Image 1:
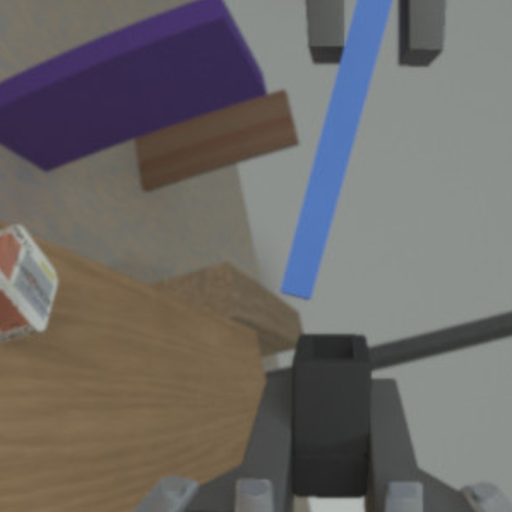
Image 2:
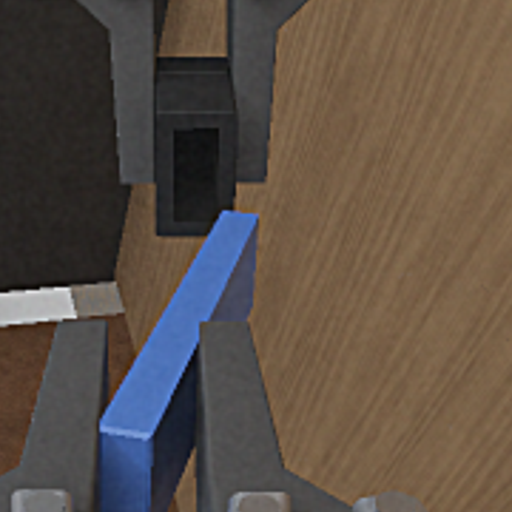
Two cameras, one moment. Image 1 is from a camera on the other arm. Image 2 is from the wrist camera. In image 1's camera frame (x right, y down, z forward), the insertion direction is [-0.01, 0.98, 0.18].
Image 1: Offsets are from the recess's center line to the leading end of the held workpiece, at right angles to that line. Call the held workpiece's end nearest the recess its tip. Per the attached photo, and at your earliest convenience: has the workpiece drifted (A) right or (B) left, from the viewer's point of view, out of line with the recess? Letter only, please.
B
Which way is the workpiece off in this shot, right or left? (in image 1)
It's off to the left.
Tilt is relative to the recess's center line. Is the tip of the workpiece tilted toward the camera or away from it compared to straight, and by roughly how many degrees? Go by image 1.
Away from the camera, 10°
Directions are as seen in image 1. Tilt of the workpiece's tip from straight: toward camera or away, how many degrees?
Away, 10°
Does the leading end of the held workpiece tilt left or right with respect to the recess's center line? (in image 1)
left
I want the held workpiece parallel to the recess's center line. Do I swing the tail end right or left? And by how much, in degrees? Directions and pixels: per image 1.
left, 14°
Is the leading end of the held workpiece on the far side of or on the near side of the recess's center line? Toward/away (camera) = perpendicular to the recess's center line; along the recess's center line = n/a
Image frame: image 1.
far side
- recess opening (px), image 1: (332, 347)
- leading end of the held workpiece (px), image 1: (298, 284)
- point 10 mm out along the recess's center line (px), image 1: (332, 303)
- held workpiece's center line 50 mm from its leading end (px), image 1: (353, 79)
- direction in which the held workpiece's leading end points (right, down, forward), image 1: [-0.25, 0.91, 0.34]
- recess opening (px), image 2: (195, 176)
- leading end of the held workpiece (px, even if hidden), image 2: (238, 257)
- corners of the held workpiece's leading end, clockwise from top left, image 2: (226, 212), (256, 216), (250, 301), (221, 297)
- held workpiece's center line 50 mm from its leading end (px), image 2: (180, 377)
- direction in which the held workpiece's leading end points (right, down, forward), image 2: [0.28, -0.34, 0.90]
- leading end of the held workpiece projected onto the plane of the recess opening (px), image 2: (234, 225)
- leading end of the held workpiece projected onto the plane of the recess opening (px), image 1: (298, 335)
